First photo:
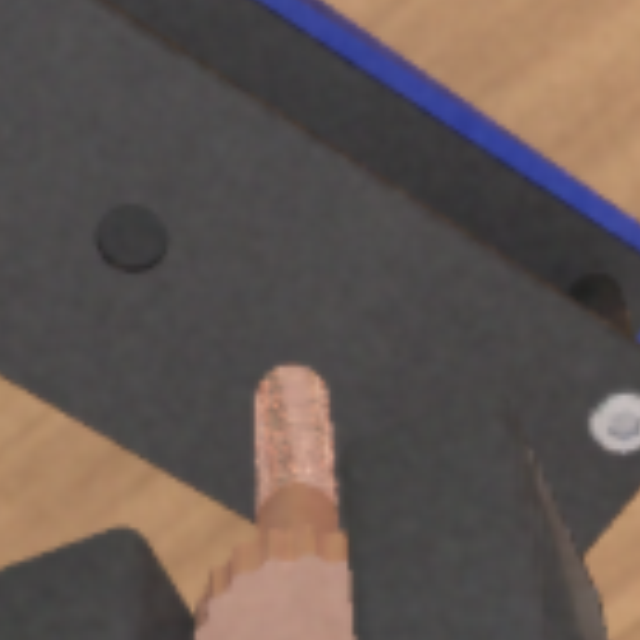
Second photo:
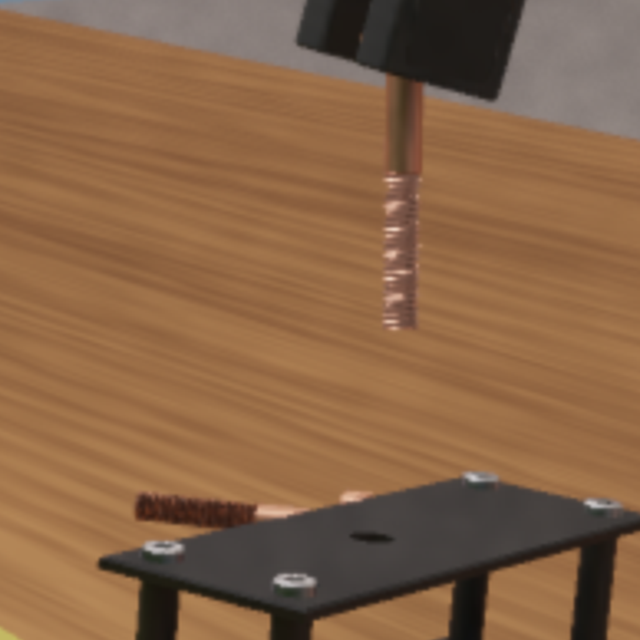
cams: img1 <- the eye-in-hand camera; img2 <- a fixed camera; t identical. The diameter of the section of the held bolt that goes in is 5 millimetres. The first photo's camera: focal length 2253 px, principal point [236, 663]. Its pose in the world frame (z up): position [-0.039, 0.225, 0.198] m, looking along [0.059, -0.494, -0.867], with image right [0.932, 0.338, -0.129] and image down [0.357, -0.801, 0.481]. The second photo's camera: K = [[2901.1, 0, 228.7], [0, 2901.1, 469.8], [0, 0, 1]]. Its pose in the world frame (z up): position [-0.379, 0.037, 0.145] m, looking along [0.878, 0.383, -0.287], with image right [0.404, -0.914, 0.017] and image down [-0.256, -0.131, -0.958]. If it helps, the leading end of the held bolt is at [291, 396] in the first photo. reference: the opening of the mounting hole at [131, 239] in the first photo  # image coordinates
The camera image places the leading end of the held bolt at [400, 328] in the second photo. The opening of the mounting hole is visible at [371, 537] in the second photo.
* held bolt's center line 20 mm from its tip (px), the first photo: [297, 517]
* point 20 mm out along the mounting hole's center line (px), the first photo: [109, 346]
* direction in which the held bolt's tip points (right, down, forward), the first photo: [0.00, -0.47, 0.88]
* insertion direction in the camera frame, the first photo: [0.04, -0.54, 0.84]
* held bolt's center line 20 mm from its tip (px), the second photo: [403, 174]
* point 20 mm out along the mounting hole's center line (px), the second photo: [386, 384]
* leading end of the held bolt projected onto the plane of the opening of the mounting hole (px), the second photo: [382, 517]
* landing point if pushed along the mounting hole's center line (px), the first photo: [297, 255]

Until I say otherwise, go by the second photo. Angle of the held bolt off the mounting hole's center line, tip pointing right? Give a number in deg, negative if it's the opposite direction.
4

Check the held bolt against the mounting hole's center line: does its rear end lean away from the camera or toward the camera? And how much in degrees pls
away, 2°

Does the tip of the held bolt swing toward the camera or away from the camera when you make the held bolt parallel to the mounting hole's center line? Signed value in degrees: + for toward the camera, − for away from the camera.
-2

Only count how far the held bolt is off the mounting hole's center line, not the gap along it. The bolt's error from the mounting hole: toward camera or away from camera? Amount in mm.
Away from camera, 12.9 mm.

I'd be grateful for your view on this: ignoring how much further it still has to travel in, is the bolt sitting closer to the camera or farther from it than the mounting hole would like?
farther

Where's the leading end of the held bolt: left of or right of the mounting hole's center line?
right

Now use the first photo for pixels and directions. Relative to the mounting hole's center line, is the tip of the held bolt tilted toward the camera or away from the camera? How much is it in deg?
away, 5°

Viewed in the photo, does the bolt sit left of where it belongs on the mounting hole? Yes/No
No

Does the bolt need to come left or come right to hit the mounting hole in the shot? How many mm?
Left, 13.0 mm
